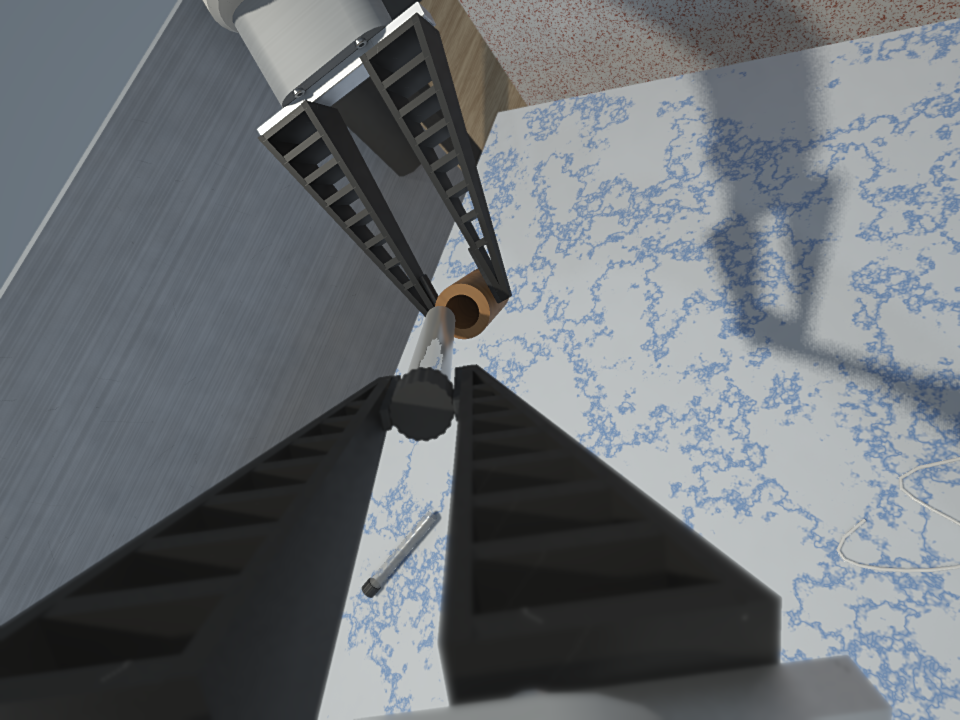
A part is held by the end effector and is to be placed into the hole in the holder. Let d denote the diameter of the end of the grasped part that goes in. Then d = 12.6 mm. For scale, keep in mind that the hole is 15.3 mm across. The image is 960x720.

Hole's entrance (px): [462, 311]
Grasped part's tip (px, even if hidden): [440, 320]
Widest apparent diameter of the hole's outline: 35 px
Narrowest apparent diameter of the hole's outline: 33 px
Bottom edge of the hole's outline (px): [462, 329]
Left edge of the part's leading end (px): [427, 320]
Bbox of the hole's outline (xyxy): [445, 294, 479, 329]
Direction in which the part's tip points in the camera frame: [-0.03, -0.27, 0.96]
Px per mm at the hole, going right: 2.2
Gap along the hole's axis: 6.0 mm
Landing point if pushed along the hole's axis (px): [444, 316]
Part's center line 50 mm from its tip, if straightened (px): [397, 355]
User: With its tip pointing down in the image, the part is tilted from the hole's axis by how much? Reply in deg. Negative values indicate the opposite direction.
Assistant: 2
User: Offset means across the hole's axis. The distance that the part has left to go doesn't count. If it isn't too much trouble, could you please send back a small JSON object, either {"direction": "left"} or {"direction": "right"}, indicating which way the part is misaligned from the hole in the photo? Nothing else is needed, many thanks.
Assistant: {"direction": "left"}
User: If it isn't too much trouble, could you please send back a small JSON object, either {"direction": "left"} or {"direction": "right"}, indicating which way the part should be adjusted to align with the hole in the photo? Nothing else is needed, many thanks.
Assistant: {"direction": "right"}
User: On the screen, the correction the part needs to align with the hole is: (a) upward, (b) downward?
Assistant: (a) upward
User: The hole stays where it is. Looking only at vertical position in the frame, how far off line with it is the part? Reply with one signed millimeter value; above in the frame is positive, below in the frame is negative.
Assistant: -2.6 mm
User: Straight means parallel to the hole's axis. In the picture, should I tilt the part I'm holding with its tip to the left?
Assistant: No
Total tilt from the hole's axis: 15 degrees
